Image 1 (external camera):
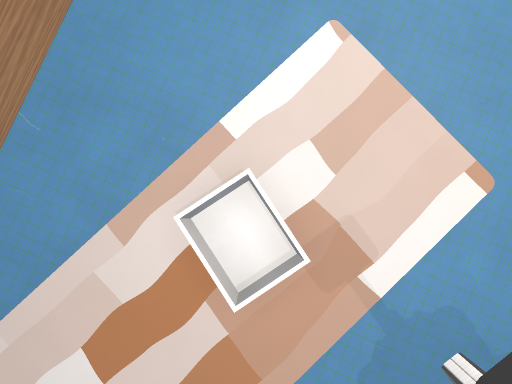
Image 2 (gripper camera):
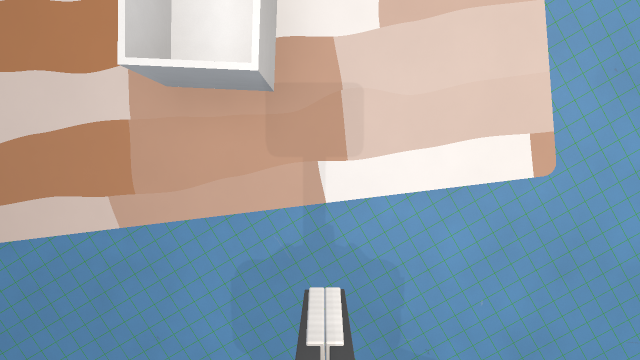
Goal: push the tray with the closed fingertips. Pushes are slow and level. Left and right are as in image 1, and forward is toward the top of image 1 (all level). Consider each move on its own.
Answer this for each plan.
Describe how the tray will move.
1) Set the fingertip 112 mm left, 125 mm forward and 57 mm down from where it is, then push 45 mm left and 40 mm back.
It slides along with almost no turn.
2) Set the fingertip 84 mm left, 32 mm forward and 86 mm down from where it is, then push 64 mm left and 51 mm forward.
It slides along with almost no turn.
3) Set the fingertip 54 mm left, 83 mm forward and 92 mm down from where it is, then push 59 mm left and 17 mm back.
It slides, and turns clockwise by about 15° (seen from above).
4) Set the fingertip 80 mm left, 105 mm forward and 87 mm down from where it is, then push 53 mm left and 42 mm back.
It slides, and turns clockwise by about 40° (seen from above).
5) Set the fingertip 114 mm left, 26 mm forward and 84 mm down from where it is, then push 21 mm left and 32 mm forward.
It slides along with almost no turn.
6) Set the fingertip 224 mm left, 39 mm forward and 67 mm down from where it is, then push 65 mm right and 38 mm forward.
It slides, and turns counterclockwise by about 15° (seen from above).
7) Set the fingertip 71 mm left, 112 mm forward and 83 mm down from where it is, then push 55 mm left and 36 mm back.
It slides, and turns clockwise by about 30° (seen from above).
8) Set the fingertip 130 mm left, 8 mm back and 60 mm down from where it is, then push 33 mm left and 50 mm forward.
It slides, and turns clockwise by about 10° (seen from above).
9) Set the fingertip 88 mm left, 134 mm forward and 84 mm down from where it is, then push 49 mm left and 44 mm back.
It slides, and turns clockwise by about 30° (seen from above).
